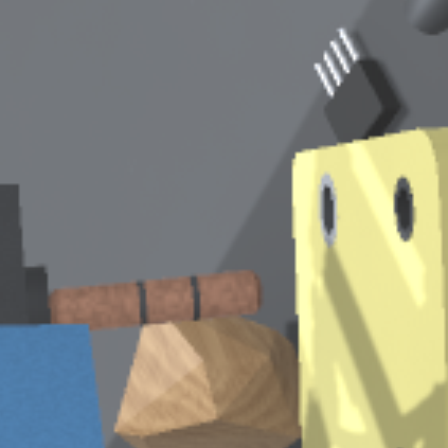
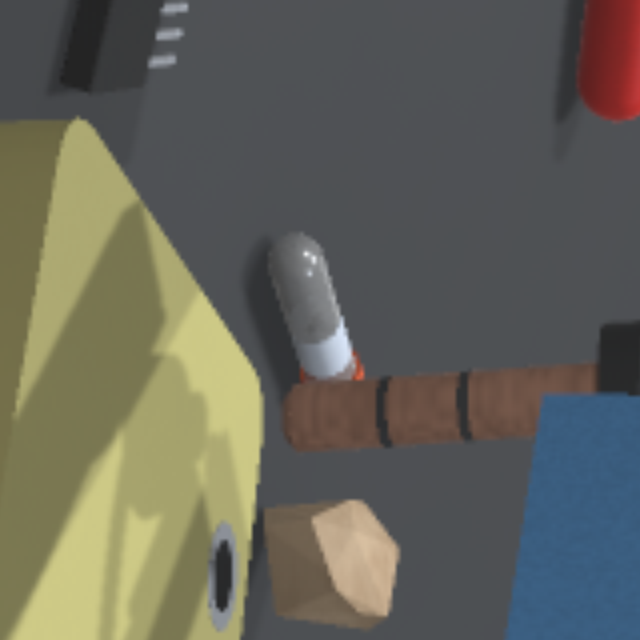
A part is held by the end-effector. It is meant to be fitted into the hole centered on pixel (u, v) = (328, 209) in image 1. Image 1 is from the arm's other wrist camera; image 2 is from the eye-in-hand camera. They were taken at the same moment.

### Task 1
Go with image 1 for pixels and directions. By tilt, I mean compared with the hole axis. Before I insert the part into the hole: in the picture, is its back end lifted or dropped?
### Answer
Dropped
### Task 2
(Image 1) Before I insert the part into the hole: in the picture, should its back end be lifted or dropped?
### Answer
Lifted
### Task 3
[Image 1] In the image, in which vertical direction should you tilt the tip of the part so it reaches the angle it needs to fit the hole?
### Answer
Down
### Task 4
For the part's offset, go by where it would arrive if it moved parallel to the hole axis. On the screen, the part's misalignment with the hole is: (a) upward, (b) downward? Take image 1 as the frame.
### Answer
(b) downward
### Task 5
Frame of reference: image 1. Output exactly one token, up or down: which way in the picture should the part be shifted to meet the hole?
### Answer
up
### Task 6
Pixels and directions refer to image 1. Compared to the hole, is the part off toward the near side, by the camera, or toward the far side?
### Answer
Toward the far side, 11.8 mm.
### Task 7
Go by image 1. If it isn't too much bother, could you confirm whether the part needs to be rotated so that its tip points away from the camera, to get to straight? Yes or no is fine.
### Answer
Yes
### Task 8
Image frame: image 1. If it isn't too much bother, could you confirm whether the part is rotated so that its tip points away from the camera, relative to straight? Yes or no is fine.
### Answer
No
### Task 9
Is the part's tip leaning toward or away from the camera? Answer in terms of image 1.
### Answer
It's leaning toward the camera.
